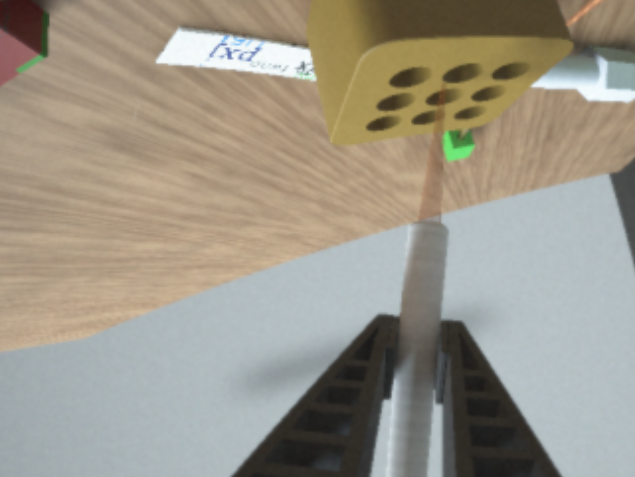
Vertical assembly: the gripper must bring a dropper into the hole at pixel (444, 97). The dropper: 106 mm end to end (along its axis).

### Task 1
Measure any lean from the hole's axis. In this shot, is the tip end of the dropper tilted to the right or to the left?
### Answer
It's tilted to the right.

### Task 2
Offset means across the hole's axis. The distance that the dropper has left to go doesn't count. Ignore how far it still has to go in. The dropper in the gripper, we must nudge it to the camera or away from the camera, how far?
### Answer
Away from the camera, 10.8 mm.

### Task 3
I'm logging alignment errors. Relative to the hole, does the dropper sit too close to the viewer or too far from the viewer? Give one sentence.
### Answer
It sits too close to the viewer.

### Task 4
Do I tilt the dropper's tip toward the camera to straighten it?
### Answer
Yes.

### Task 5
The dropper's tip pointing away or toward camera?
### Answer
away

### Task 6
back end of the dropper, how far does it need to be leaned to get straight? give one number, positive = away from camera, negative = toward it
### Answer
+8°
